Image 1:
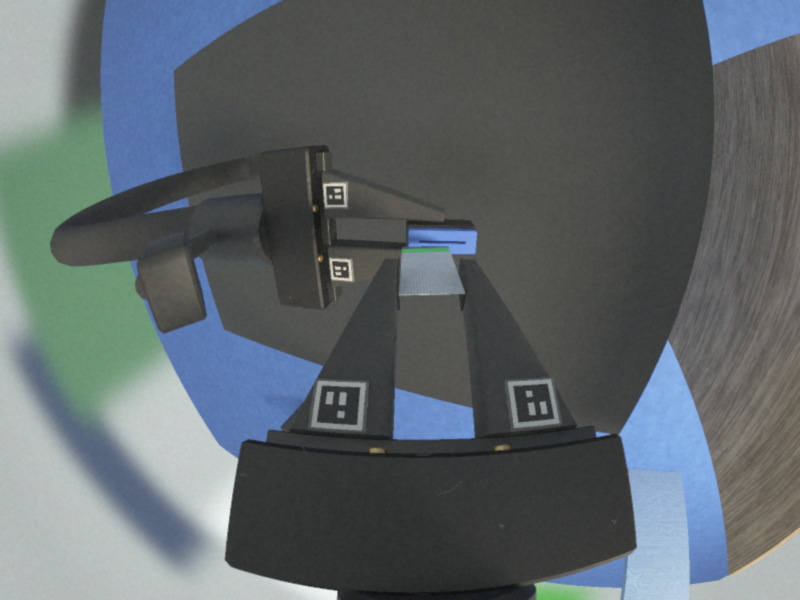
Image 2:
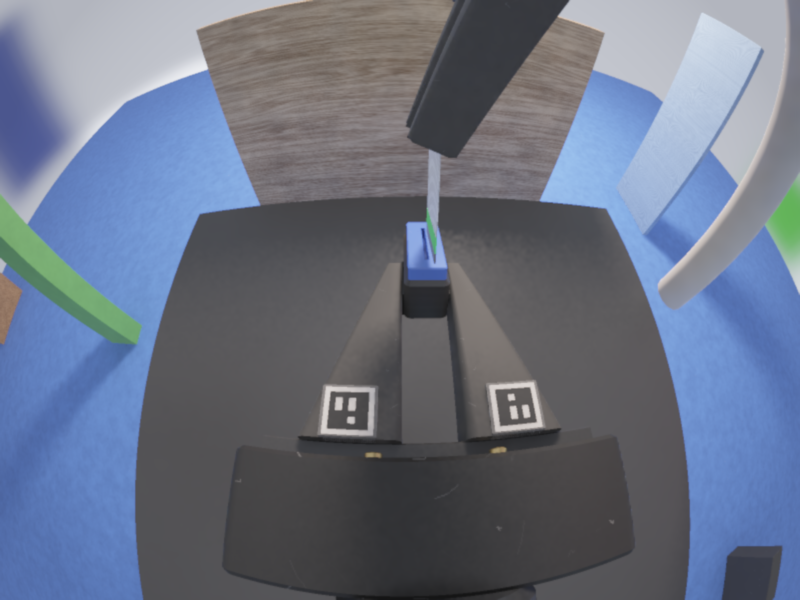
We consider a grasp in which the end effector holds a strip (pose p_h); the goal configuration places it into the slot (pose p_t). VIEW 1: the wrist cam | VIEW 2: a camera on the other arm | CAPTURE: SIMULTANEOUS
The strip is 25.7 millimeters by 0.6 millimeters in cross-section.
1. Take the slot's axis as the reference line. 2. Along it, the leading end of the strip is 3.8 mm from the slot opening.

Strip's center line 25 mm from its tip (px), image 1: (427, 262)
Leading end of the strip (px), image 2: (430, 245)
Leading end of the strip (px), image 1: (425, 246)
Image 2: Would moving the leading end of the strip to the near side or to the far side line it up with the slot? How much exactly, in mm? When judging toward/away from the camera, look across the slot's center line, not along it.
Far side, 9.9 mm
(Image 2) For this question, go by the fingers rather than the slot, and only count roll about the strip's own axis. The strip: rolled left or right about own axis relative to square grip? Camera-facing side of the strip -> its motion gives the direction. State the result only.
Right
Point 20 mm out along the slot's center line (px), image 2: (426, 195)
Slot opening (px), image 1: (442, 242)
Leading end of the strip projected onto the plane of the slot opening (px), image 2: (430, 254)
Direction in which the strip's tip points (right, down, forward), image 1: [0.03, -0.47, 0.88]
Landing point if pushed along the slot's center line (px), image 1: (425, 244)
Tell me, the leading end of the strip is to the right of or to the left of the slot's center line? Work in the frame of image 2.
Right
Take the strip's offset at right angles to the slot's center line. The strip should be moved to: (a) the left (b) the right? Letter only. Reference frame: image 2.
a
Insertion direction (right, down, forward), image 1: [0.03, -0.47, 0.88]
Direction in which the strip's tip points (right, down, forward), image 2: [0.01, 0.78, 0.62]
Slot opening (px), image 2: (424, 242)
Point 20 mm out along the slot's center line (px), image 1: (446, 254)
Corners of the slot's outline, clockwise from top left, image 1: (419, 240), (465, 241), (465, 244), (419, 243)
